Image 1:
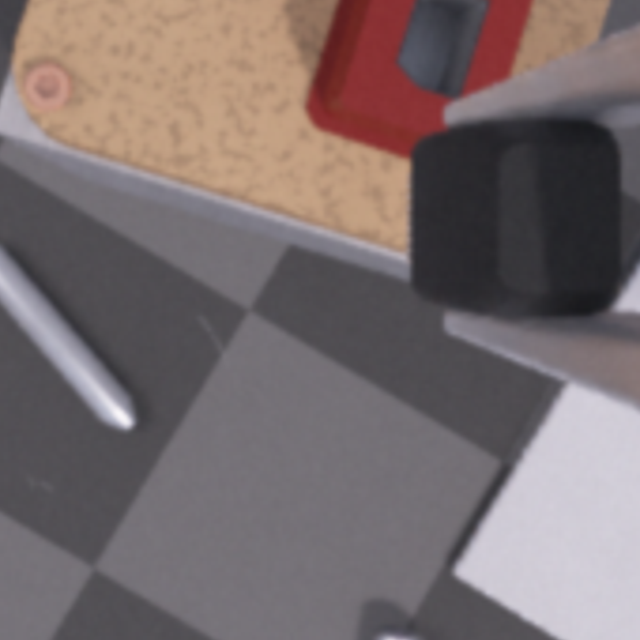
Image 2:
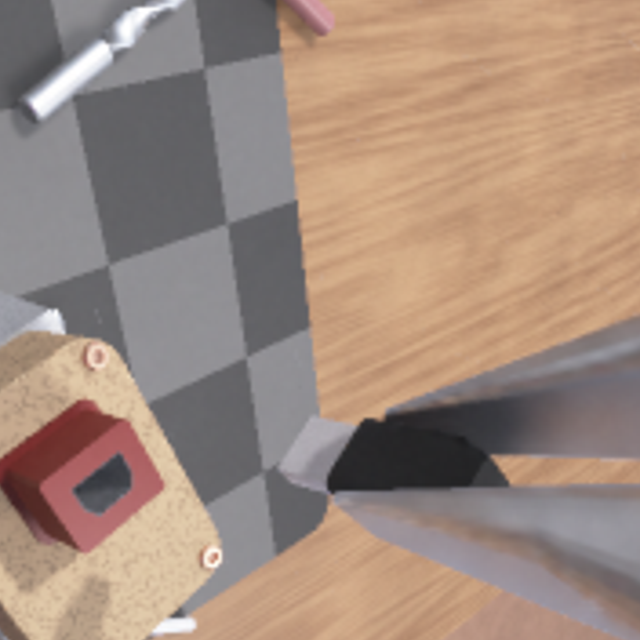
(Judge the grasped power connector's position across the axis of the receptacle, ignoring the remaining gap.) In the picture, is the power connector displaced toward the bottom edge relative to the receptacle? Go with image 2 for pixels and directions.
No

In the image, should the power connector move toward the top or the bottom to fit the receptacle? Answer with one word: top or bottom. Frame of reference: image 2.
bottom

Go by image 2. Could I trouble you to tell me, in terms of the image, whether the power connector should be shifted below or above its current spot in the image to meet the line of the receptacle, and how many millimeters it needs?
Below, 18 mm

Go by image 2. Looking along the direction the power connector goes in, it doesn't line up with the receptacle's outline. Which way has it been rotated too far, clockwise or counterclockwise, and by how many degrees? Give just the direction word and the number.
counterclockwise 17.6

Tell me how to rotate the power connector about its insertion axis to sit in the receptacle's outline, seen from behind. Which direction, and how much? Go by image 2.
Clockwise, 17.6 degrees

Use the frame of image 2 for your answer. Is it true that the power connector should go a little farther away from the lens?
No
